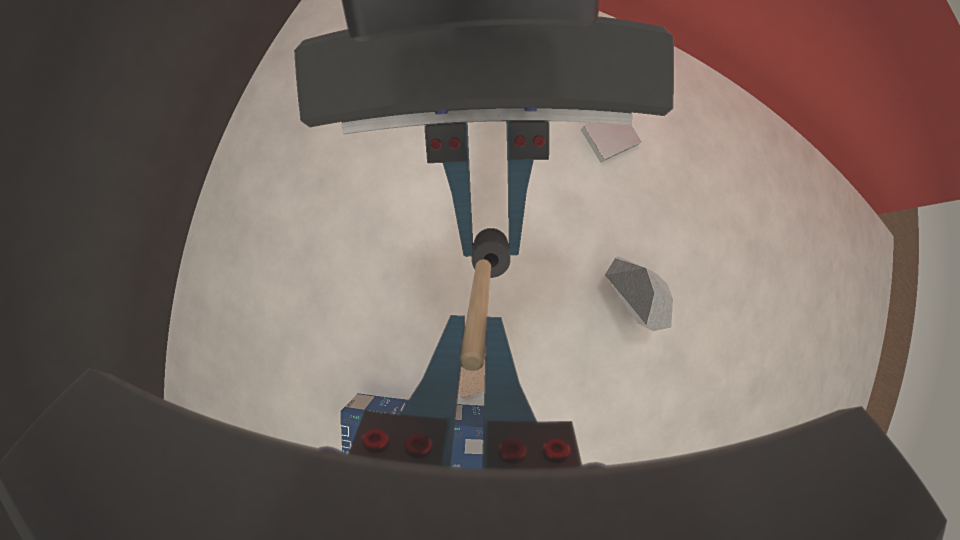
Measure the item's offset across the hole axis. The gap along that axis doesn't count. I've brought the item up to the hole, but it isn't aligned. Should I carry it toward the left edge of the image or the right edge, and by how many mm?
The right edge, 3.3 mm
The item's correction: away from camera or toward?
Toward the camera.
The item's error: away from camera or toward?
Away from the camera.
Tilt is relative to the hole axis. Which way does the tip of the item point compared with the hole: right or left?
Right
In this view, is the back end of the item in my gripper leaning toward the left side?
Yes
